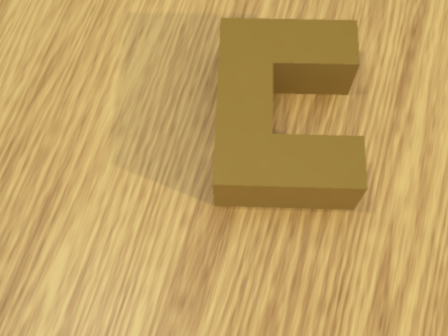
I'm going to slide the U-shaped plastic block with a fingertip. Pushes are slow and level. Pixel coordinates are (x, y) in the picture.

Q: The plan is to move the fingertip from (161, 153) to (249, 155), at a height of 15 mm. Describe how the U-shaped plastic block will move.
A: It slides, and turns counterclockwise by about 20° (seen from above).
